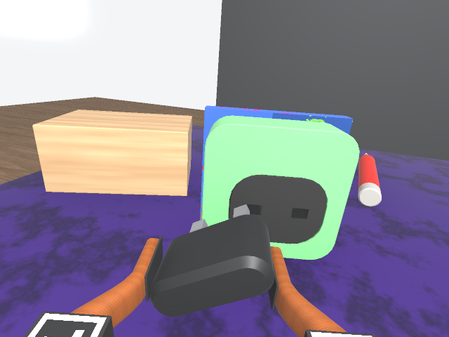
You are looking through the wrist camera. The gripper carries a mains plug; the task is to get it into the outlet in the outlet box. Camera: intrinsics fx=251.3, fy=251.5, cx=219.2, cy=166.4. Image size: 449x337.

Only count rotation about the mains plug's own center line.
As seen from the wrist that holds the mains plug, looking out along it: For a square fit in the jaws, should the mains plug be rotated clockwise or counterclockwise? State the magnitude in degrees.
clockwise, 28°
